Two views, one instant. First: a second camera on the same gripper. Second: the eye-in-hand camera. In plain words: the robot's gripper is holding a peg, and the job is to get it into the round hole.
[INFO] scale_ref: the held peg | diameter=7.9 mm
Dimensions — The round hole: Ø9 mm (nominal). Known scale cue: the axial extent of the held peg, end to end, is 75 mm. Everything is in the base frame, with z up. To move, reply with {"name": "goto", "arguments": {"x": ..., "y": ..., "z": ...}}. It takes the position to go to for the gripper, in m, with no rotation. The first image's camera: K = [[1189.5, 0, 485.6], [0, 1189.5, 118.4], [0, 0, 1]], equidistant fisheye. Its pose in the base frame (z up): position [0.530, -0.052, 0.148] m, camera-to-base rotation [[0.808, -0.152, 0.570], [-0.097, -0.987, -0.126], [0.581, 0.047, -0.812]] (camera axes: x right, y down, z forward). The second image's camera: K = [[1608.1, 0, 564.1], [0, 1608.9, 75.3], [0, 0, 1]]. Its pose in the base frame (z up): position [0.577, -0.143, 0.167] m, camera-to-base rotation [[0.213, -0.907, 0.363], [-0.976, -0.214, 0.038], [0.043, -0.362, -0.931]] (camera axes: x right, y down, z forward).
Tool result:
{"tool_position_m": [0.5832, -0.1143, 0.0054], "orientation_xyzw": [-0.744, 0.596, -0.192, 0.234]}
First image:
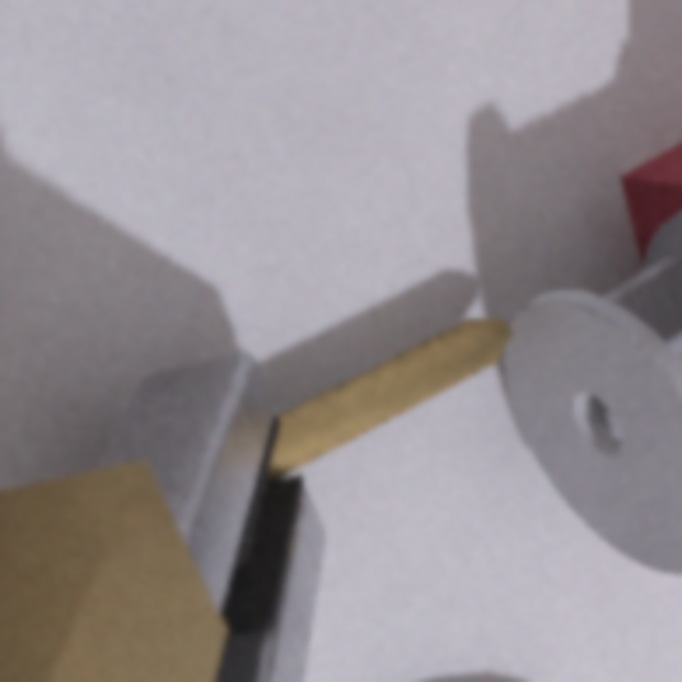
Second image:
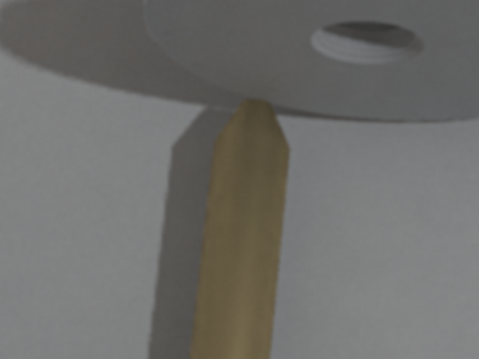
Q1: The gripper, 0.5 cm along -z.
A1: {"name": "goto", "arguments": {"x": 0.5832, "y": -0.1143, "z": 0.0004}}
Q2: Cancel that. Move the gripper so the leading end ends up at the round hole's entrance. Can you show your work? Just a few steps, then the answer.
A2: Now at [0.5832, -0.1143, 0.0054]
Move by [0.0030, -0.0124, 0.0165]
x: 0.5832 + 0.0030 = 0.5862
y: -0.1143 - 0.0124 = -0.1267
z: 0.0054 + 0.0165 = 0.0219
Final answer: {"name": "goto", "arguments": {"x": 0.5862, "y": -0.1267, "z": 0.0219}}
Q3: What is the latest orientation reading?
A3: [-0.744, 0.596, -0.192, 0.234]
